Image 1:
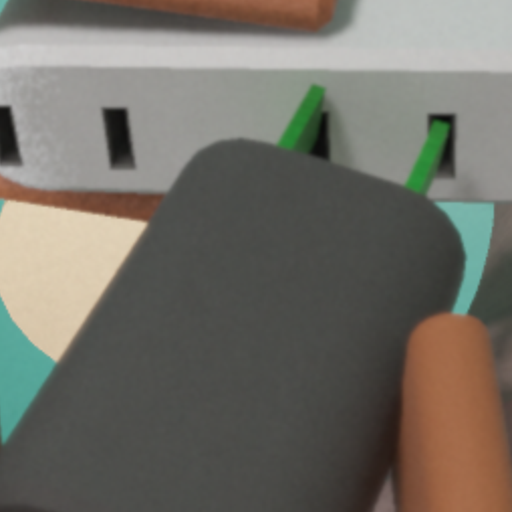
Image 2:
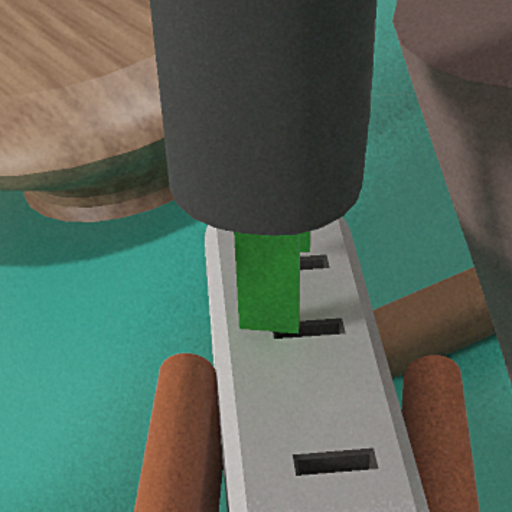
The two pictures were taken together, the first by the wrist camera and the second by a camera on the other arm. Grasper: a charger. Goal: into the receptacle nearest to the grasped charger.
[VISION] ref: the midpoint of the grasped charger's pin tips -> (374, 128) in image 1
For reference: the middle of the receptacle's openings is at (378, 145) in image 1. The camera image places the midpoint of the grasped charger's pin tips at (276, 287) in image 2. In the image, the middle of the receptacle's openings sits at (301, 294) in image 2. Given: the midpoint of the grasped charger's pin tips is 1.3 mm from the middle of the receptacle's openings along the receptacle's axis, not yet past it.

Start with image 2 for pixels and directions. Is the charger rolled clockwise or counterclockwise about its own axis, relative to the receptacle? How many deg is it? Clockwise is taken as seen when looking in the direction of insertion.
12.4° clockwise
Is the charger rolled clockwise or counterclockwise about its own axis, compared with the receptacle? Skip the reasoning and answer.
clockwise
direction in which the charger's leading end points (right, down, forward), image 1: [0.36, -0.66, 0.66]
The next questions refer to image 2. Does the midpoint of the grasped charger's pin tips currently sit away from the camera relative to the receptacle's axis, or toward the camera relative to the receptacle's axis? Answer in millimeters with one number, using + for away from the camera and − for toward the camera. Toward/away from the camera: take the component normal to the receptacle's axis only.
-0.4
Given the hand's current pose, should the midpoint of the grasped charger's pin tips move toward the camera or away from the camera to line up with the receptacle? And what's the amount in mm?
0.4 mm away
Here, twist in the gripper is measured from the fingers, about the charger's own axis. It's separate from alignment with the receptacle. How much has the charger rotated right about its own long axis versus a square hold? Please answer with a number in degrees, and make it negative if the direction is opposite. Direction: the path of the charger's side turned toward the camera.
-6.2
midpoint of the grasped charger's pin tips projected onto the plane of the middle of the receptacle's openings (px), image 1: (376, 121)
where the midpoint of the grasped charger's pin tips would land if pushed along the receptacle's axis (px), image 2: (276, 297)
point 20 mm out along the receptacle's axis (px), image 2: (300, 129)
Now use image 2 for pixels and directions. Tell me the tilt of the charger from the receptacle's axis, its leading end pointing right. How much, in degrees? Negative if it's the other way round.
-0.5
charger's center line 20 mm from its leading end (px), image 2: (273, 137)
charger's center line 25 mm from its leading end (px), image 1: (298, 275)
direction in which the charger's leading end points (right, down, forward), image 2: [-0.01, 0.64, 0.77]
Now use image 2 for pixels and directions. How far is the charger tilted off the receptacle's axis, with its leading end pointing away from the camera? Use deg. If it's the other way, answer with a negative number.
9.5
